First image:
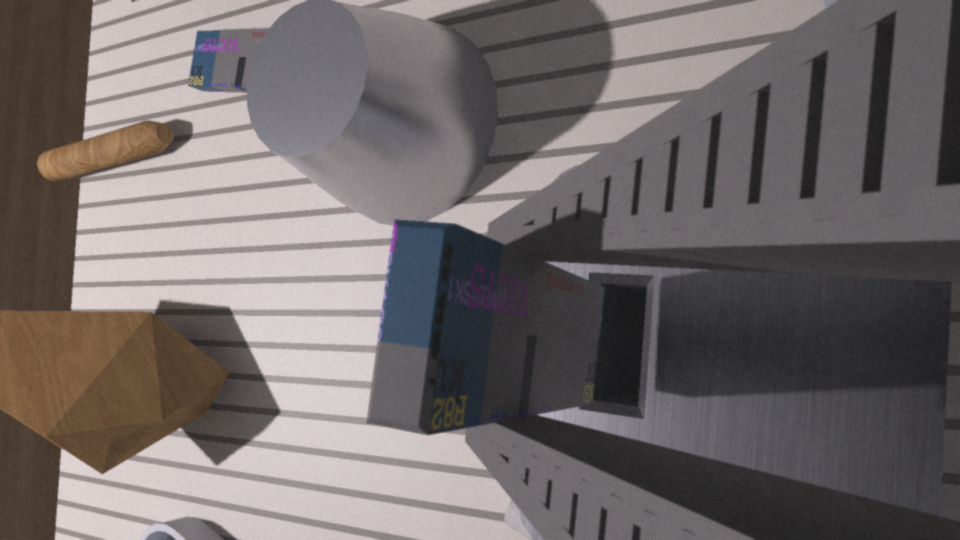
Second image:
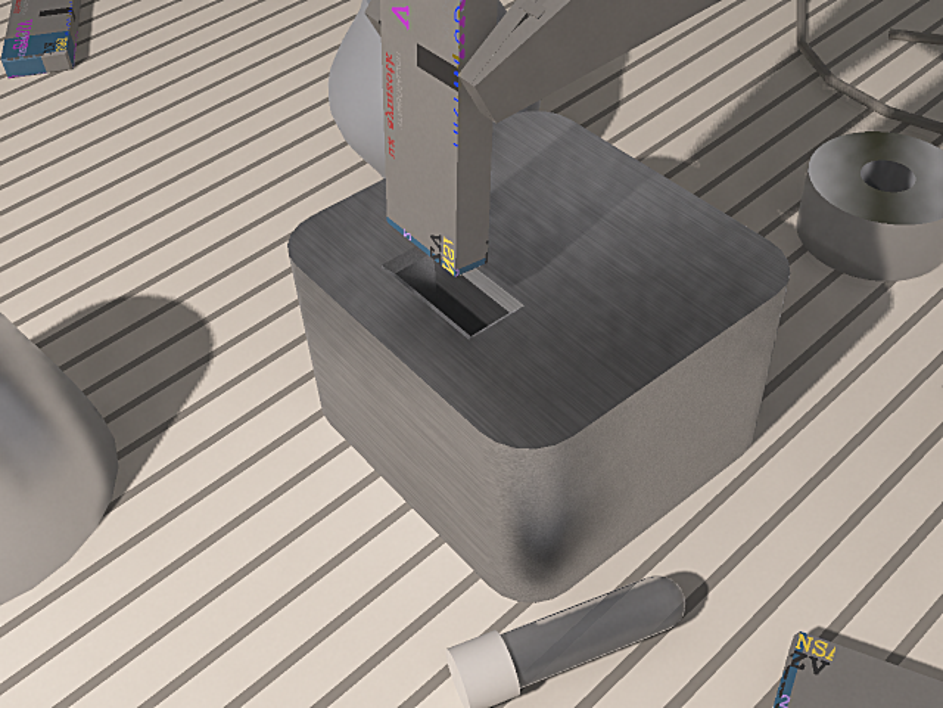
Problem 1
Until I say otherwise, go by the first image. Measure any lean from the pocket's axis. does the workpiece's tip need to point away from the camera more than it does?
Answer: no
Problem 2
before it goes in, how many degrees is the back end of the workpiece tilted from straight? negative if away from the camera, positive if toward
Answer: +6.7°
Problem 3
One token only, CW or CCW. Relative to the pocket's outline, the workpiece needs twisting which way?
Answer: CCW
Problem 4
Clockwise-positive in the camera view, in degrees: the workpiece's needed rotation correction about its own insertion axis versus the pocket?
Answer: -1.7°
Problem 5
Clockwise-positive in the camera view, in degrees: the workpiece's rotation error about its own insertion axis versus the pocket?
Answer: 1.7°
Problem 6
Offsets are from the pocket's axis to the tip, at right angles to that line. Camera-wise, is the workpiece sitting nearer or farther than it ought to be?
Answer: farther
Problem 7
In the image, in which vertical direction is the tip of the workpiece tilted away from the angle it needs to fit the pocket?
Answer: Down
